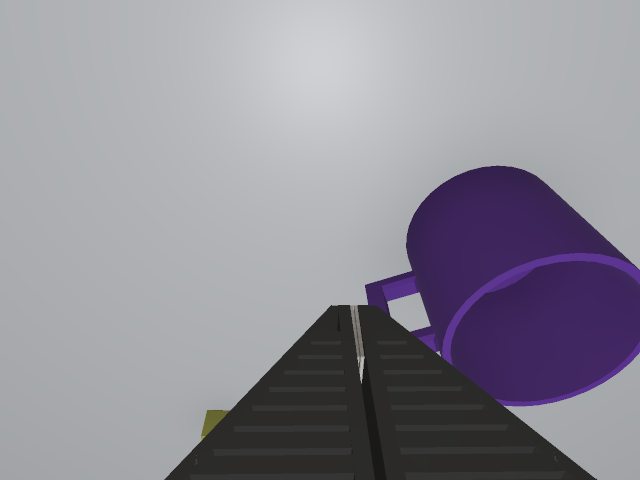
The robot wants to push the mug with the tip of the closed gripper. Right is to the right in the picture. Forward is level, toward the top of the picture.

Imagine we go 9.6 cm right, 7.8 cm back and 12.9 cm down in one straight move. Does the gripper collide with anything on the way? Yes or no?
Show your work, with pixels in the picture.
Path of the gripper's tip: (352, 318) to (494, 265)
Height above the table: 13.8 cm to 1.0 cm
After 8.4 cm, a finger hits the mug at (471, 297).
Answer: Yes
